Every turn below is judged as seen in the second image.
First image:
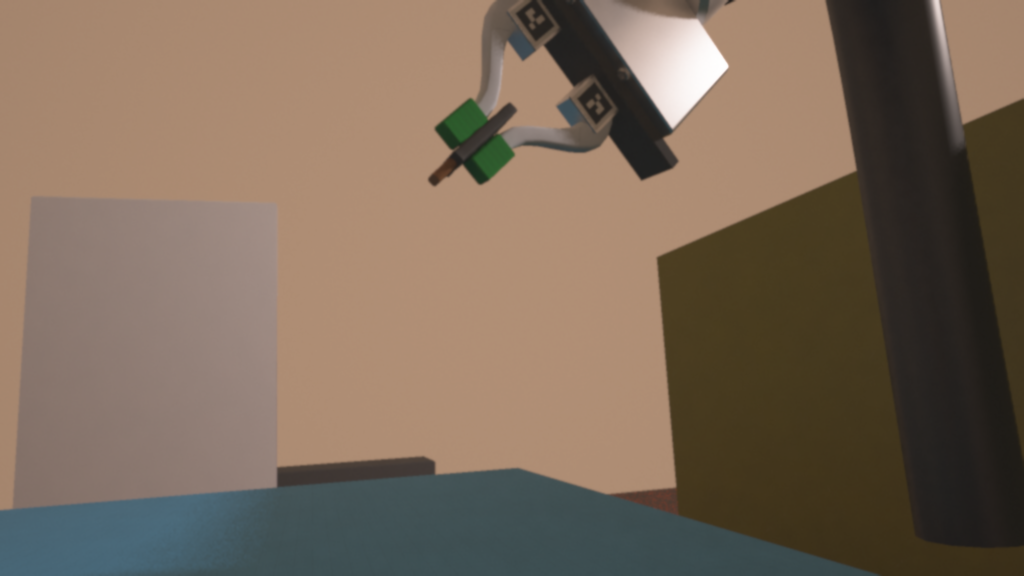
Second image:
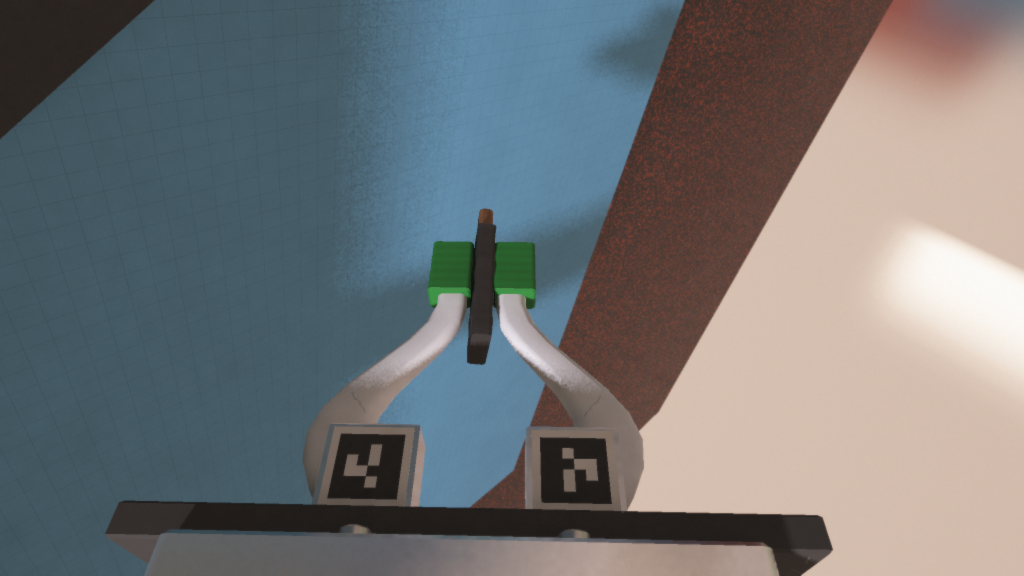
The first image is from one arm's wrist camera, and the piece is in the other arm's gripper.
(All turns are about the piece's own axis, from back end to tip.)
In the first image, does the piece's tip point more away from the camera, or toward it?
toward
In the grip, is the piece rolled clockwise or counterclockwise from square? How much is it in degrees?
clockwise, 8°
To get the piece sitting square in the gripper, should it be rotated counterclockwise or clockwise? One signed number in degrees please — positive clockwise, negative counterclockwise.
-8
